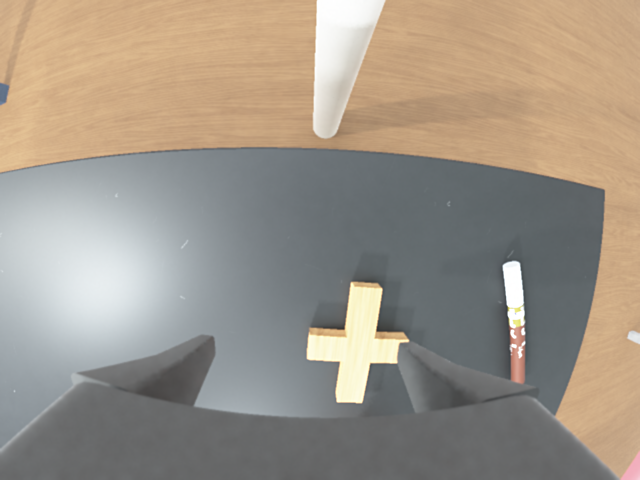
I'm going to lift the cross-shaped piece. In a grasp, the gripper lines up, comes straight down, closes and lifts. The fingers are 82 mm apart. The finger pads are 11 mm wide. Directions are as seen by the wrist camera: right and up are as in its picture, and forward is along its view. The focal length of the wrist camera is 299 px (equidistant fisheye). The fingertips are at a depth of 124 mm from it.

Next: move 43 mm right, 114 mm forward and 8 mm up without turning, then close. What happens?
It's held firmly, and lifts cleanly.
